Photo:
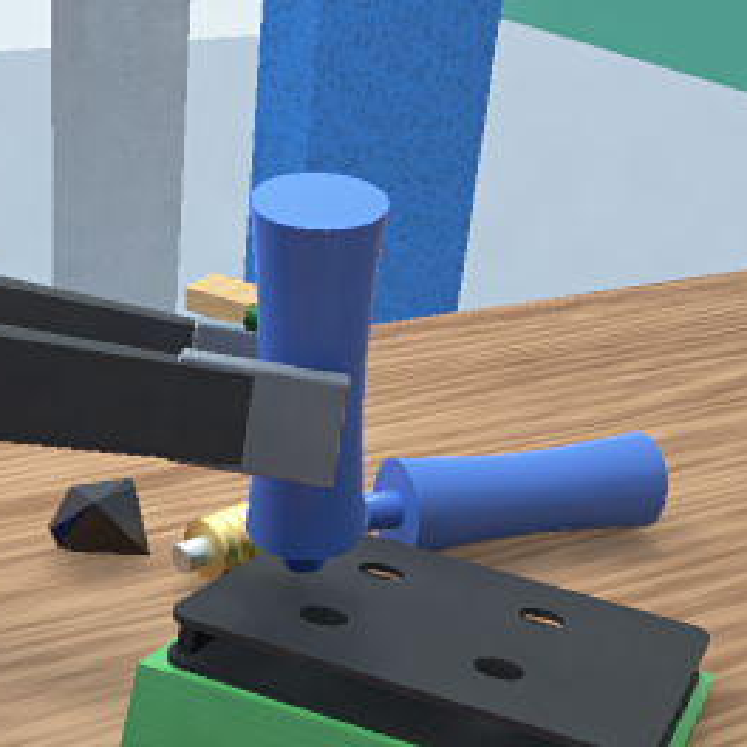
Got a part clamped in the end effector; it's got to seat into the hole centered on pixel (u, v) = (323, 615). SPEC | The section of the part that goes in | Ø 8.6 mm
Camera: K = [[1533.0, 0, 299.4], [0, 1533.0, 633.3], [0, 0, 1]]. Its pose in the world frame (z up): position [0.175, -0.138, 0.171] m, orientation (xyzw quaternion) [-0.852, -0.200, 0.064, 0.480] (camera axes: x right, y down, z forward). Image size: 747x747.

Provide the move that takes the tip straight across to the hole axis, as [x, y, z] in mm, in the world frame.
[10.5, -13.6, 2.6]

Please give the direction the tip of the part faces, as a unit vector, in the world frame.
[0.00, 0.13, -0.99]

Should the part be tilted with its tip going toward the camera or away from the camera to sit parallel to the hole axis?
toward

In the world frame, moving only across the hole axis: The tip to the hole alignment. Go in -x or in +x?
+x

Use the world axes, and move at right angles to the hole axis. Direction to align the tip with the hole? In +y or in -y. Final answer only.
-y

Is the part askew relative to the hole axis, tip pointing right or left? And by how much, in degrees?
6 degrees right

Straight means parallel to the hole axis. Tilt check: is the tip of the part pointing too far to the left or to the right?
right

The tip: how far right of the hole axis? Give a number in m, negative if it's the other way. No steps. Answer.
-0.0055

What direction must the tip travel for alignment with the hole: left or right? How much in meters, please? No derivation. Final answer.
0.0055 m right

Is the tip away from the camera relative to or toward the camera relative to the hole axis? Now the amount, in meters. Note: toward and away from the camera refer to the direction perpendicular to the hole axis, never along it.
0.0165 m away

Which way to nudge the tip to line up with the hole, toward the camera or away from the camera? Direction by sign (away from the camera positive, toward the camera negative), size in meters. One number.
-0.0165

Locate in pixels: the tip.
(303, 561)

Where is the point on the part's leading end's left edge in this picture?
(283, 559)

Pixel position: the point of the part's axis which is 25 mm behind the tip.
(308, 453)

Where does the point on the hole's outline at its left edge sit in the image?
(297, 611)

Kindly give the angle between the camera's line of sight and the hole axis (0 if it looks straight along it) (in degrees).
69

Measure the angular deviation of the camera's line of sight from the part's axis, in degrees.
54

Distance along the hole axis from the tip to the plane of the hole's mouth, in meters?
0.0045 m

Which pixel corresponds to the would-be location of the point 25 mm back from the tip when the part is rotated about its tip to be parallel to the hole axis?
(324, 439)

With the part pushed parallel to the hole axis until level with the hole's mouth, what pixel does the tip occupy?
(300, 581)
